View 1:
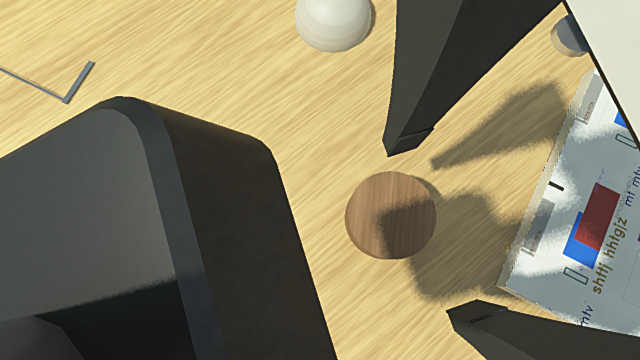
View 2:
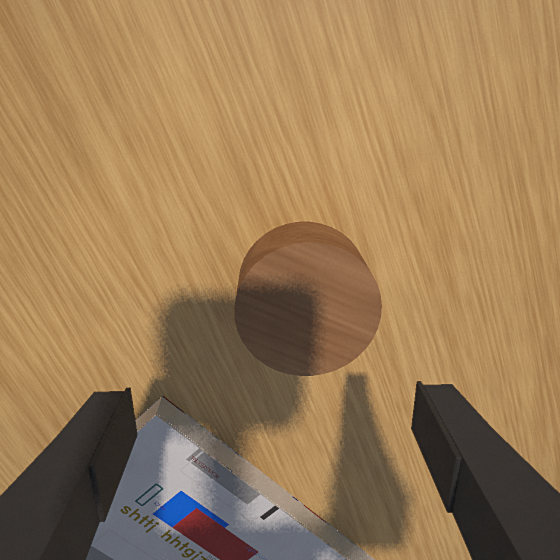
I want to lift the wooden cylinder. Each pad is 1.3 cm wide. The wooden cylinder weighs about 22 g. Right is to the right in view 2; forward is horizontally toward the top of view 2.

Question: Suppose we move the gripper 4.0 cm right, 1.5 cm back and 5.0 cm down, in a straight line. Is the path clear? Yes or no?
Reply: No
